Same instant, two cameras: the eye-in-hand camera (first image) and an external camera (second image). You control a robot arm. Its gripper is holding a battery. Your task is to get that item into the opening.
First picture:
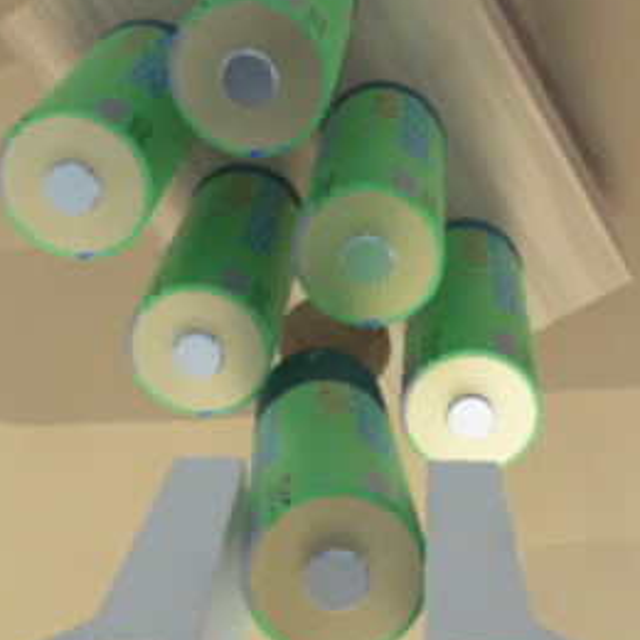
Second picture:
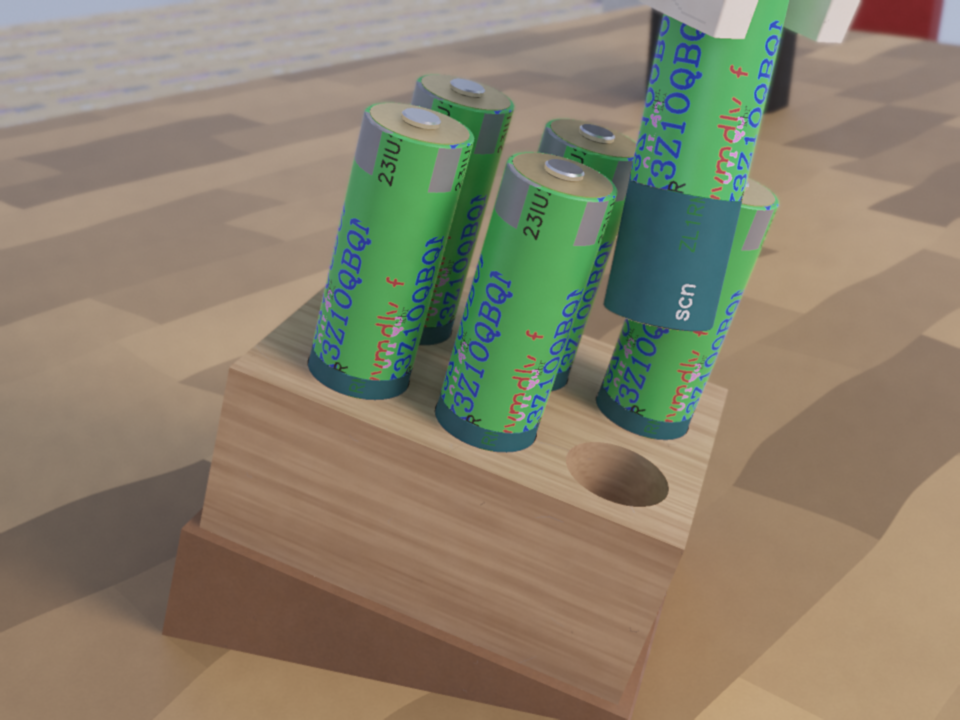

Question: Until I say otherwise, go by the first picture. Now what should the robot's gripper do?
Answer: Swing the battery's rear end 4° left and 14° away from the camera, pivoting on its tip. Move the battery 0.0037 m away from the camera. Then guide it straight in.
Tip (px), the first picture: [320, 409]
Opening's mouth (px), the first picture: [334, 345]
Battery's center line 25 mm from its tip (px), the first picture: [325, 458]
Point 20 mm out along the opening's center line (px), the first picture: [325, 401]
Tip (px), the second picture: [657, 317]
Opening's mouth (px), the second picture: [617, 473]
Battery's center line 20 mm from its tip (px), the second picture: [683, 197]
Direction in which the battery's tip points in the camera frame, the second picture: [-0.18, 0.95, 0.25]
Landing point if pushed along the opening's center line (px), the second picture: [603, 461]
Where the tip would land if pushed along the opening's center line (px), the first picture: [335, 325]
